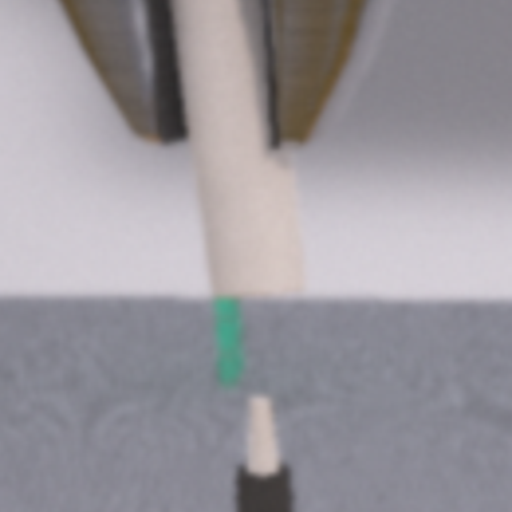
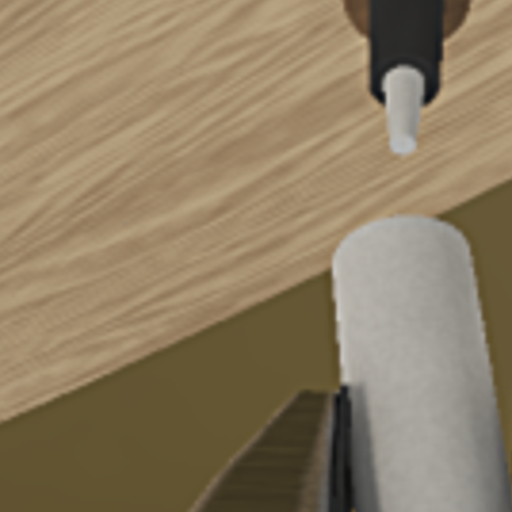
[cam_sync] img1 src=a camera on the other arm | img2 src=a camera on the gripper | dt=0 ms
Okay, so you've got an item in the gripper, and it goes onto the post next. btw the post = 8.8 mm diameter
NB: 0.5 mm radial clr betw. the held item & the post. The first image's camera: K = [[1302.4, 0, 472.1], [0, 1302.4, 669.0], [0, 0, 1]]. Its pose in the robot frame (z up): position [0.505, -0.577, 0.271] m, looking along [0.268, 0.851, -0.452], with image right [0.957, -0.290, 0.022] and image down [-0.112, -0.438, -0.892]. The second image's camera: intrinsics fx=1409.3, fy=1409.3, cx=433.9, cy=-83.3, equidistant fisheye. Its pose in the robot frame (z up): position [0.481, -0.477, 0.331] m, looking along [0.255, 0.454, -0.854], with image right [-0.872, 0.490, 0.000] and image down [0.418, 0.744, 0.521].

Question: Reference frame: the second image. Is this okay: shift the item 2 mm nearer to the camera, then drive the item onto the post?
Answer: Not yet. Tilt the item's back end 7° to the left and 5° nearer to the camera, pivoting on its leading end. Then make that move, and slide it straight on.
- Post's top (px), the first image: (259,399)
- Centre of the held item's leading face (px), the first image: (259,292)
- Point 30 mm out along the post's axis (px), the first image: (247,172)
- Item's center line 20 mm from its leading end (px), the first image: (239,134)
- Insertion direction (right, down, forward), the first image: [-0.02, 0.89, 0.45]
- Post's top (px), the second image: (402,144)
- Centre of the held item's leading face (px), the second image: (401,258)
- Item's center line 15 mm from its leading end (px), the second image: (418,387)
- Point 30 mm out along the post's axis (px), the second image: (396,369)
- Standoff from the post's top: 14 mm
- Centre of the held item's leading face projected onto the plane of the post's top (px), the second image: (403,159)
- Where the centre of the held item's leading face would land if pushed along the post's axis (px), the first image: (264,395)
